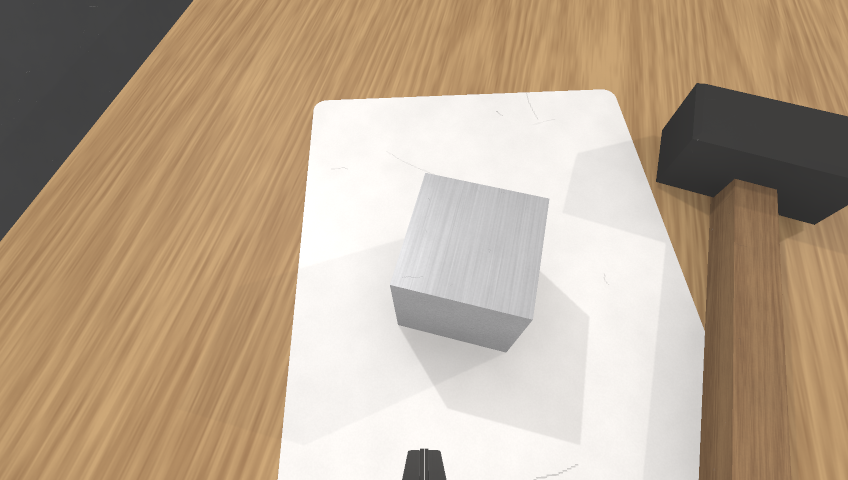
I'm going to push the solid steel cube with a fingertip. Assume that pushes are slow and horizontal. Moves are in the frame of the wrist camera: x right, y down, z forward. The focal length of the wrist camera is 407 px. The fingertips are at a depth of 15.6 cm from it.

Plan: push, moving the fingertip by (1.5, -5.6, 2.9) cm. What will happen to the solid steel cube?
It slides along with almost no turn.

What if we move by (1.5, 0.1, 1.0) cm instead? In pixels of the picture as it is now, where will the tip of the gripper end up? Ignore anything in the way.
(461, 447)
